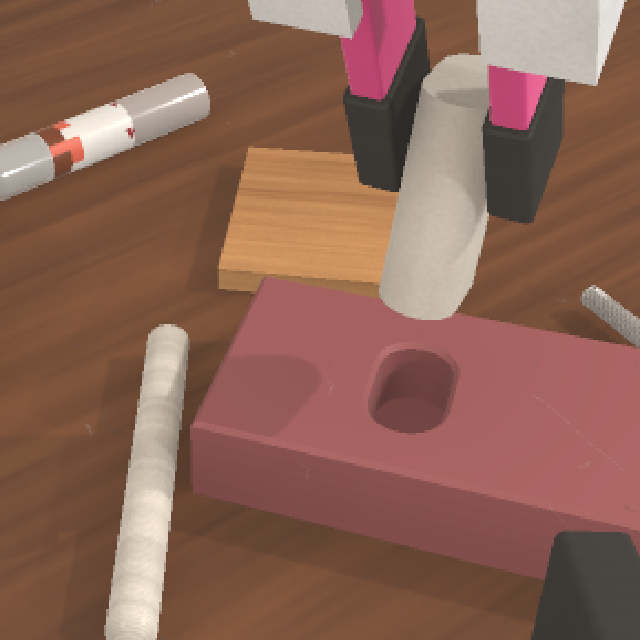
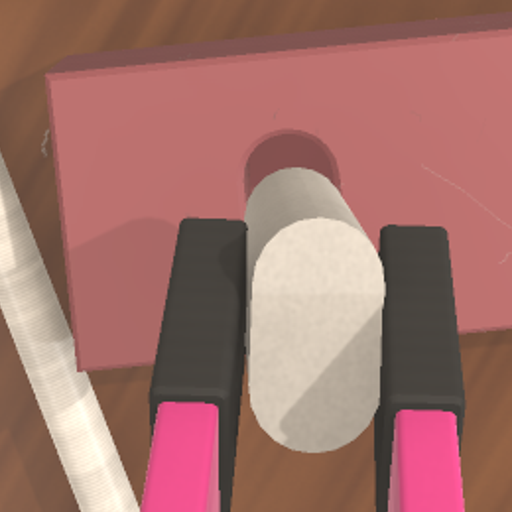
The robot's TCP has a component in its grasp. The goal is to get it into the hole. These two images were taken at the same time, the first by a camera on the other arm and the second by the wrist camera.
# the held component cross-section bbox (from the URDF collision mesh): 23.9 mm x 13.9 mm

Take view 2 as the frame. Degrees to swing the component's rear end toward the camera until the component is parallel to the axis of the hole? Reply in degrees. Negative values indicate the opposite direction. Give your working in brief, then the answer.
If it were straight, the component would be seen about 19° from end-on
It's seen about 12° from end-on
Its rear end leans 19 - 12 = 7° toward the camera, so its leading end points away from the camera
=> -7

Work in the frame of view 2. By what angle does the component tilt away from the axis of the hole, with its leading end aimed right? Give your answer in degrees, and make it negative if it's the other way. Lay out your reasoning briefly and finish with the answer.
Leading end at [293, 255]
30 mm back along its center line: [309, 309]
If it were straight, that would be at [287, 345]
The difference has a component of 19.2 px right
At about 8.86 px/mm, that's 19.2 / 8.86 = 2.2 mm
Its rear end leans asin(2.2 / 30) = 4° that way, so its leading end points left
=> -4

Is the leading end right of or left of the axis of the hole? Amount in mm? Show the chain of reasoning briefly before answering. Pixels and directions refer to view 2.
Leading end at [293, 255], hole at [291, 211]
Gap along the axis ≈ 23.4 mm
Pushed straight in, it lands at [297, 204]
Its miss has a component of 5.3 px right
Scale that way ≈ 6.38 px/mm
Offset = 5.3 / 6.38 = 0.8 mm
=> 0.8 mm right

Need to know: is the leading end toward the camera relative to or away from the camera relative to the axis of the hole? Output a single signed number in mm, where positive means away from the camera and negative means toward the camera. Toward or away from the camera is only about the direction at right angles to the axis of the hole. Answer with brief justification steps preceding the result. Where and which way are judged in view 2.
View 2: leading end at [293, 255], hole at [291, 211]
View 1: leading end at [426, 285], hole at [411, 385]
Let g be the gap along the axis, d the offset away from view 2's camera, and s the offset to the right in view 2
s ≈ 0.8 mm
In view 2 it looks 5.8 mm out along the axis: 0.29 g + 0.96 d - 0.01 s = 5.8
In view 1 it looks 18.1 mm out along the axis: 0.75 g - 0.63 d - 0.2 s = 18.1
Solving: g = 23.5 mm, d = -1.0 mm
=> -1.0

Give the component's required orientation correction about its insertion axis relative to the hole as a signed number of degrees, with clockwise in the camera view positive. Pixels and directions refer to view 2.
-8°
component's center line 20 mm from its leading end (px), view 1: [448, 188]
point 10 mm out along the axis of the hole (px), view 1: [414, 344]
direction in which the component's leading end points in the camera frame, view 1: [-0.09, 0.89, 0.46]
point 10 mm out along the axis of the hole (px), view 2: [289, 231]
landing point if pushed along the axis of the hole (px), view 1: [417, 383]

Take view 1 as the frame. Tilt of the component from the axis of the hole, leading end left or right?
left

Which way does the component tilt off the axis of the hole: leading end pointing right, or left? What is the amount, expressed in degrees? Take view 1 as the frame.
6 degrees left

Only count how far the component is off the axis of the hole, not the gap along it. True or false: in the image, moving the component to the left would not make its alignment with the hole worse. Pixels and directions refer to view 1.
True

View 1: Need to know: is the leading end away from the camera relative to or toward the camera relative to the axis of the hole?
away

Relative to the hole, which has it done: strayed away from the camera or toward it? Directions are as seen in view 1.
away
